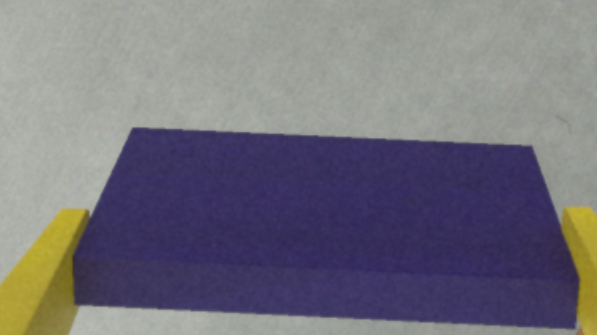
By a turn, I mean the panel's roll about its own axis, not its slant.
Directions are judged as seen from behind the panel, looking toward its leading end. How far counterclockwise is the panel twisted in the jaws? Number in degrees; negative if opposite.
-3
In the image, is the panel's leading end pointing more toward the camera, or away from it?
Away
